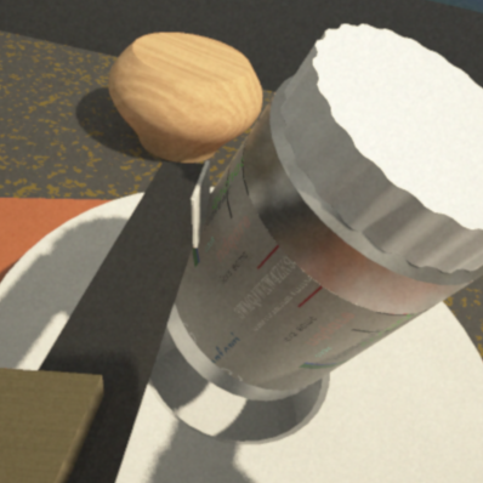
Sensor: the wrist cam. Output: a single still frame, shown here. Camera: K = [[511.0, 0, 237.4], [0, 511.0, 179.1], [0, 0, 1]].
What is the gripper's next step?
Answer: Tilt the grasped jar's top 16° to the left and 10° away from the viewer, pivoting on its leading end. Move the grasped jar 1.6 mm away from the viewer. Then guide it straight in.
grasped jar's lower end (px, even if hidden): (248, 306)
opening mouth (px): (237, 348)
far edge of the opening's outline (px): (256, 287)
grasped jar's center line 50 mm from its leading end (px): (339, 213)
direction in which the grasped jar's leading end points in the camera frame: [-0.41, 0.60, 0.69]
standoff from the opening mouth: 22.2 mm
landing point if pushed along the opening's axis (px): (233, 351)
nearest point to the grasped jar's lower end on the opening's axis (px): (251, 303)
